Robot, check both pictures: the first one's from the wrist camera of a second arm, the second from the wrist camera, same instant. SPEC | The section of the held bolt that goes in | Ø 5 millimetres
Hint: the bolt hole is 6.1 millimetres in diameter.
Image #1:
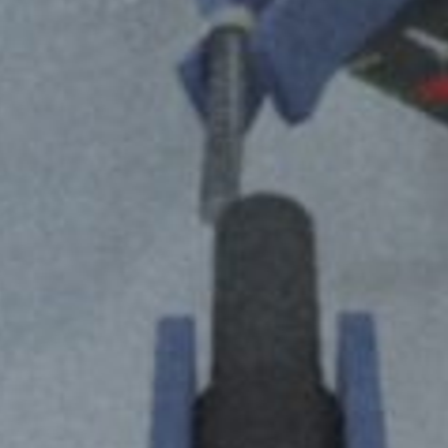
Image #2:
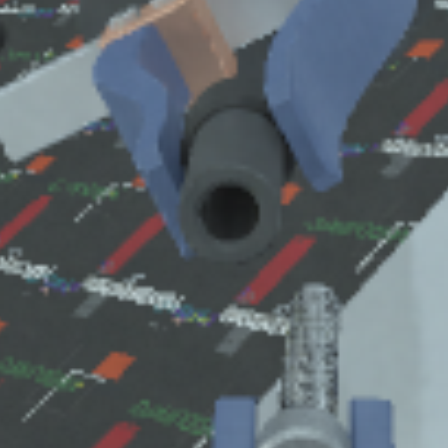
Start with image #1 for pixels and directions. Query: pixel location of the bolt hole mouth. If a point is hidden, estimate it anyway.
(264, 228)
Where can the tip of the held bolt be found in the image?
(218, 215)
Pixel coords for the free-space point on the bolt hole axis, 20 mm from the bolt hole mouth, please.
(262, 106)
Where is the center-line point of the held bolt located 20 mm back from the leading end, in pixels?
(226, 102)
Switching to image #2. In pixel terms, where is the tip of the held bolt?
(315, 307)
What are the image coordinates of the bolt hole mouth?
(229, 215)
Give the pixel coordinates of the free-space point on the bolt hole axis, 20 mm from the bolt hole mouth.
(220, 282)
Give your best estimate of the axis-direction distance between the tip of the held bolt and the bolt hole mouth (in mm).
11.4
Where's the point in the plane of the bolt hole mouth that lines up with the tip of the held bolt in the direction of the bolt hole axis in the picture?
(314, 267)
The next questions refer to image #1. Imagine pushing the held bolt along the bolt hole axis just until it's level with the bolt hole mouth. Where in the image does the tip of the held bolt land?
(216, 290)
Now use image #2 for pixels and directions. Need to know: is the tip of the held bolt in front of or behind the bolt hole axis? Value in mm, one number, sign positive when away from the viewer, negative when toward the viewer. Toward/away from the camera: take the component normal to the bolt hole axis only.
5.0
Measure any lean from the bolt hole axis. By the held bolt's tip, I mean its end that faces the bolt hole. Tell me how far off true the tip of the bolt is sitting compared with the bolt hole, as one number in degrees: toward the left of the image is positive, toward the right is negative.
-2.1°
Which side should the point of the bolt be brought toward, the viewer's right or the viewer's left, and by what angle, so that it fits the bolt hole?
The viewer's left, 2.1°
